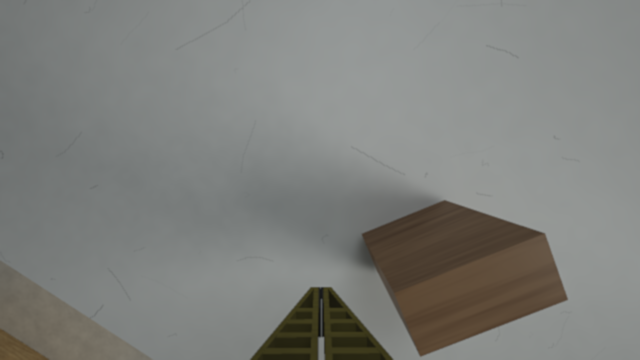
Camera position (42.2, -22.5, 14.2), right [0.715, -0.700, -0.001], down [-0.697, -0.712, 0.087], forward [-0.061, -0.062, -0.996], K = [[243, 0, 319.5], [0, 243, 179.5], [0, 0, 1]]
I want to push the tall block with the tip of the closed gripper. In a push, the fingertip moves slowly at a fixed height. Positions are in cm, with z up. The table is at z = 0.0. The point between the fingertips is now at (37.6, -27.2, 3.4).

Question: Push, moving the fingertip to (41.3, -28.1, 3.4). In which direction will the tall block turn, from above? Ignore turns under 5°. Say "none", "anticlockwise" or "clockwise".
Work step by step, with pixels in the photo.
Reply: The push goes from (321, 300) to (391, 260).
In the photo, it goes mostly right.
The center of mass is at (435, 257).
The push's line passes above the center of mass.
Pushing right, above the center of mass, turns it clockwise.
Answer: clockwise

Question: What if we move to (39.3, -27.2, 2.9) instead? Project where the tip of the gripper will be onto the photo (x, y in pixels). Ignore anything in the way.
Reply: (344, 270)

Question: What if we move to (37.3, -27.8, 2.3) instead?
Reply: (324, 298)

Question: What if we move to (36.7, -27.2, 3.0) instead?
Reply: (307, 307)

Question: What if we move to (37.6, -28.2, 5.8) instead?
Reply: (340, 356)

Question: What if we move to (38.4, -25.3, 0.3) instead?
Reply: (307, 239)

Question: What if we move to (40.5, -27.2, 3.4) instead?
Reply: (365, 258)

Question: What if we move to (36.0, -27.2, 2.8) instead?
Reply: (297, 315)
